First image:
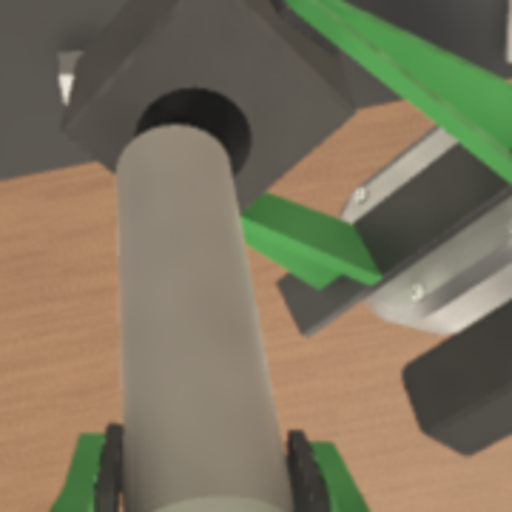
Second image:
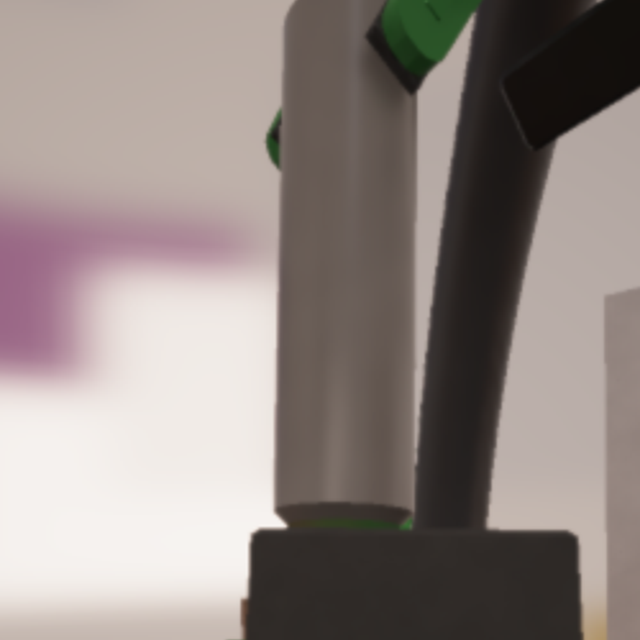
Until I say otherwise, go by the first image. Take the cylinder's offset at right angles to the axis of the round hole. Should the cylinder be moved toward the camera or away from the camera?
toward the camera

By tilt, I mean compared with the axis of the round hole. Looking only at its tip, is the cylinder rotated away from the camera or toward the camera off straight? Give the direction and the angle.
Toward the camera, 4°

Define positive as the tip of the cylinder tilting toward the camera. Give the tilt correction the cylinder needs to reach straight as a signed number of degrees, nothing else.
-4

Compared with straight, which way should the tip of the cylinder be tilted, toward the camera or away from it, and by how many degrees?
Away from the camera, 4°

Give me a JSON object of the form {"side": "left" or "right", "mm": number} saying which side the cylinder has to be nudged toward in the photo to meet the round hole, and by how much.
{"side": "right", "mm": 3.7}

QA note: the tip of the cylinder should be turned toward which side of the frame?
Right

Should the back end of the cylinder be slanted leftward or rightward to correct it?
It should be slanted leftward.

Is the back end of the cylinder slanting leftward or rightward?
It slants rightward.
